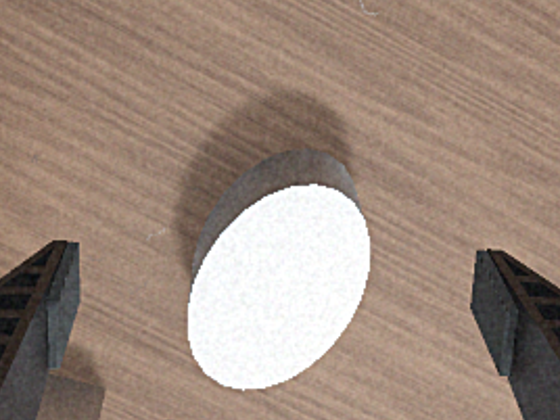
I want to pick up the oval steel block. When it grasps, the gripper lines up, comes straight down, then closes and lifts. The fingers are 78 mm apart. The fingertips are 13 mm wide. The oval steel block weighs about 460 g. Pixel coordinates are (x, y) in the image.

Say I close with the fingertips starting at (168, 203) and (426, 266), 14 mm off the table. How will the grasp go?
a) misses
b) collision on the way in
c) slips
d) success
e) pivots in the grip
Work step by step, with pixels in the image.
Way in: clear.
The fingers overlap it by 11 mm from their tips.
Width at the pads: 44 mm
Once gripped, the pads press on it about 10° from head-on.
Weight: about 460 g
Center of mass: (276, 267), 13 mm horizontally from the middle of where it's gripped
The pads can hold that.
Answer: d
